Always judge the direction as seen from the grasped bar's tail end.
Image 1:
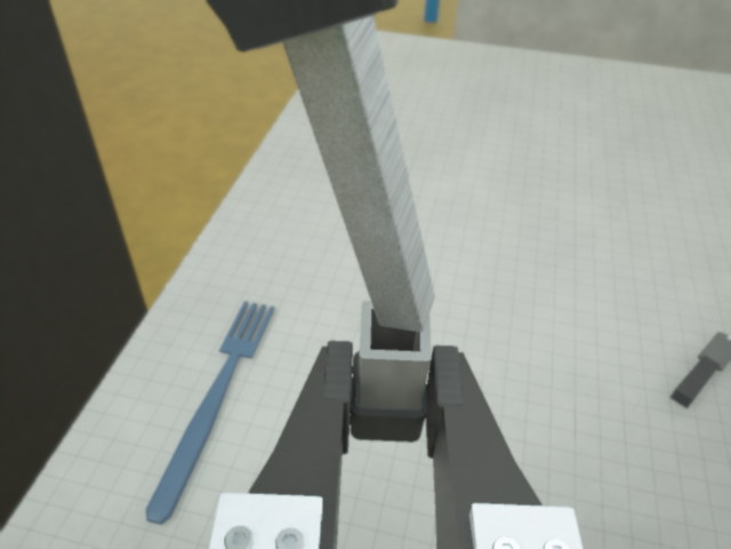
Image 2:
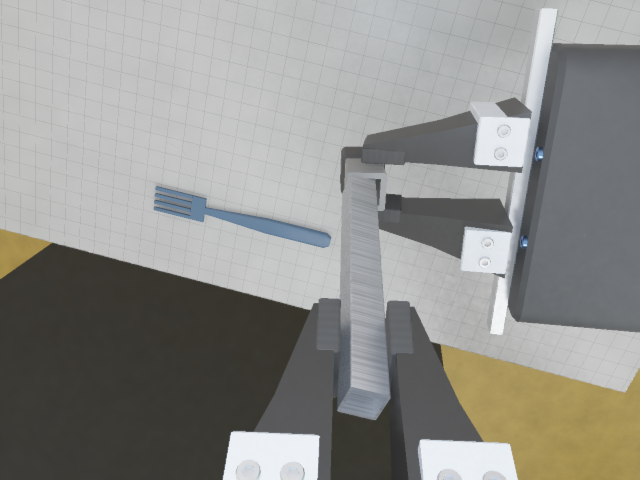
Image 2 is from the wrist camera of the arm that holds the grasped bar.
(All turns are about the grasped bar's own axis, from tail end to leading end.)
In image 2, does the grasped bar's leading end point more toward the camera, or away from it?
Away
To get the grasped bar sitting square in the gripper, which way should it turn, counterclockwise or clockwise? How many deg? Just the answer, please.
Counterclockwise, 17.7°
